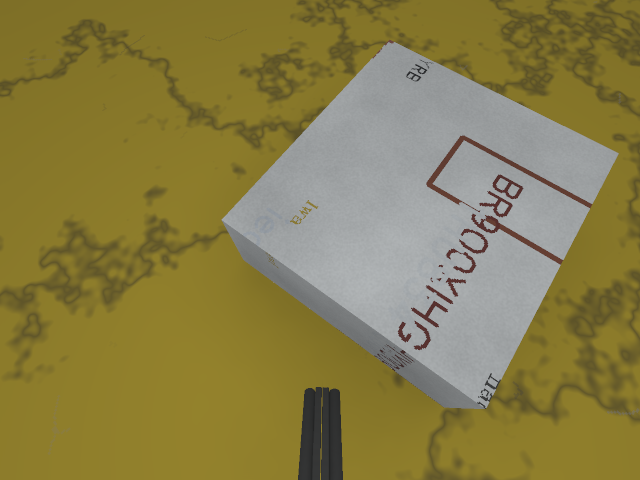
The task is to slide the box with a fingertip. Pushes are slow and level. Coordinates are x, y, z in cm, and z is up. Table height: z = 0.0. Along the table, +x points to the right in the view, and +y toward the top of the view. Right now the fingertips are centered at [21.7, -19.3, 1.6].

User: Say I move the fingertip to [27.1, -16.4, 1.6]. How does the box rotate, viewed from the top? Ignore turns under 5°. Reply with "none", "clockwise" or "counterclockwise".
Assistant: counterclockwise

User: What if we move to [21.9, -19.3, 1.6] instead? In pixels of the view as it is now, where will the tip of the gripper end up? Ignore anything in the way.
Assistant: [329, 403]
